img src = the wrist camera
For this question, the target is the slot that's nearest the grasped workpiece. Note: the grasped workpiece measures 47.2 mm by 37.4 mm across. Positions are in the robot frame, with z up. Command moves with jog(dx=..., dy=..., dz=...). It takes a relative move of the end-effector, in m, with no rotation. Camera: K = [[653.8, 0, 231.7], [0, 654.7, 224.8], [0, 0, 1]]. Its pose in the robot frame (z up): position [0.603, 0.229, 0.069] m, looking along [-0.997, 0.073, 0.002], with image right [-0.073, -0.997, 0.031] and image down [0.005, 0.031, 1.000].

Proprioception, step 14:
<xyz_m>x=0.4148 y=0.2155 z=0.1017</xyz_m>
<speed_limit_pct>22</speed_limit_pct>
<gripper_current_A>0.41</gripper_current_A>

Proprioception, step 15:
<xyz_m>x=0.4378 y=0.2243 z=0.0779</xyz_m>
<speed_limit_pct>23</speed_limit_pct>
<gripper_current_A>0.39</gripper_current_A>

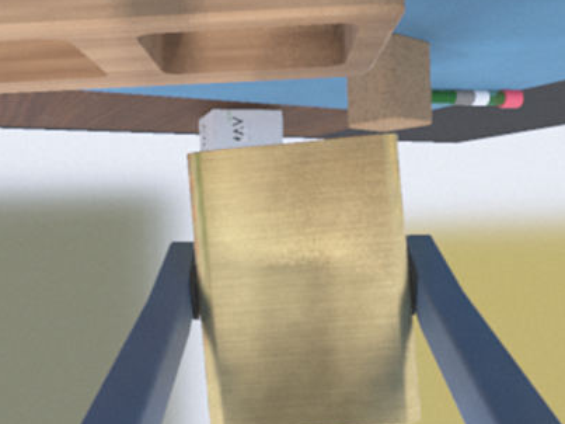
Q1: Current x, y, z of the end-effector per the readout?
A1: x=0.4378 y=0.2243 z=0.0779
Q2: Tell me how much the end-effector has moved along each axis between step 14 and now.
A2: x=0.0230 y=0.0088 z=-0.0238
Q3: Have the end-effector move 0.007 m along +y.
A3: jog(dx=0.0000, dy=0.0070, dz=0.0000)
